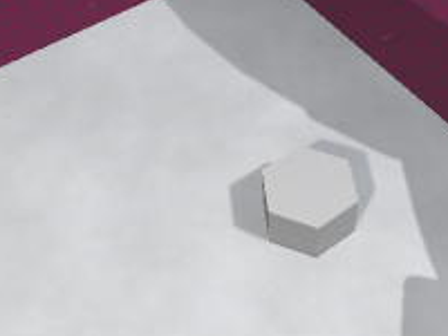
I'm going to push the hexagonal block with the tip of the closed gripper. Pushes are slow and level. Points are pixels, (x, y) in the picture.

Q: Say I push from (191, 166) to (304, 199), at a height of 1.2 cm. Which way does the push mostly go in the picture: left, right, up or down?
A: right

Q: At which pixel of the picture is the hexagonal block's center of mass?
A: (308, 201)

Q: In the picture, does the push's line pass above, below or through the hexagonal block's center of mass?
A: Through it

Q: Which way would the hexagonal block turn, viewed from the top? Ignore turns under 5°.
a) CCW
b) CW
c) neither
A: c
